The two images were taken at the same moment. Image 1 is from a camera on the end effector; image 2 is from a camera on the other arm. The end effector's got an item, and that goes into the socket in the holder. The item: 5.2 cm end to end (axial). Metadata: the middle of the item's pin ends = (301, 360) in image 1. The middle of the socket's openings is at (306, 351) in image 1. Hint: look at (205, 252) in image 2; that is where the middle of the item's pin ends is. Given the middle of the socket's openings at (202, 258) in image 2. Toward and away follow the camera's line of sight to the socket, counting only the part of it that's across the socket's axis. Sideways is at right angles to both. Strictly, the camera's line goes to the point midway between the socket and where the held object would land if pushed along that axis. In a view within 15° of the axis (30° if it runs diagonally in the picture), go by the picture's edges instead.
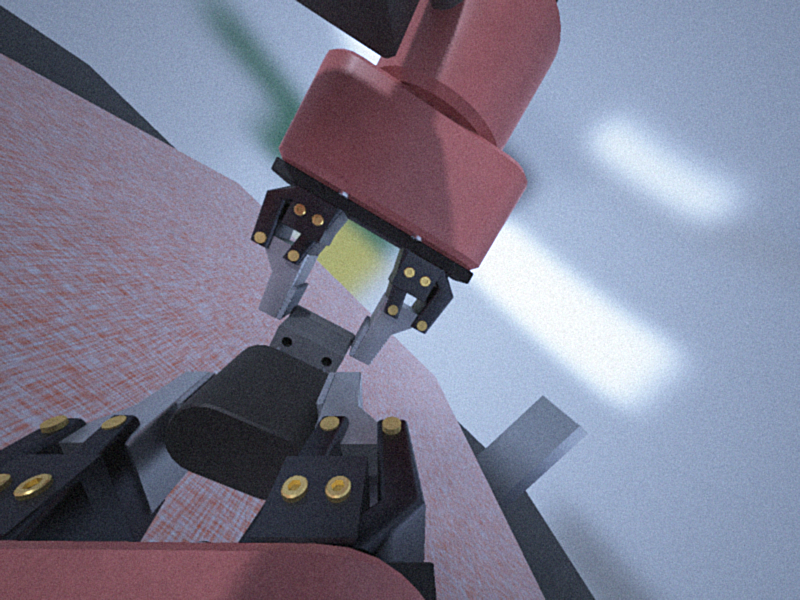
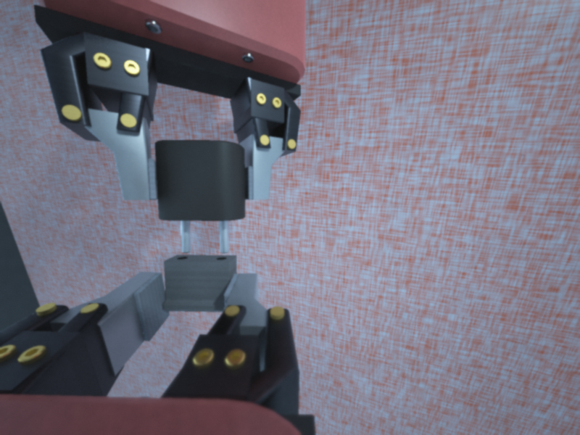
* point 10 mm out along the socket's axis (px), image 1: (299, 363)
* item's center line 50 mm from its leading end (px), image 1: (241, 451)
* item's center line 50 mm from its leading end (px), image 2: (202, 149)
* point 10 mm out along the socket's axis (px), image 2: (201, 237)
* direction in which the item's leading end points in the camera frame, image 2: [-0.01, 0.99, 0.10]
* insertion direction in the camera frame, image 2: [-0.01, 1.00, 0.10]
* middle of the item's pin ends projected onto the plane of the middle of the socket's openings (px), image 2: (205, 256)
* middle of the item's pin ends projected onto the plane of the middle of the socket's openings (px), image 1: (302, 358)

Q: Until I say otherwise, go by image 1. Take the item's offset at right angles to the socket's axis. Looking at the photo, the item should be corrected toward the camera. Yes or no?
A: Yes

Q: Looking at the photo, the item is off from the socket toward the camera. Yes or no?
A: No

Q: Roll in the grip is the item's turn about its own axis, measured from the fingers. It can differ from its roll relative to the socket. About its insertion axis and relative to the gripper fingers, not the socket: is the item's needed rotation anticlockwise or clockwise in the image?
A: anticlockwise

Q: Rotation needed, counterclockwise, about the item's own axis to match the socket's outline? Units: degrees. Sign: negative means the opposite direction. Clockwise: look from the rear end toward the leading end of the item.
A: -1
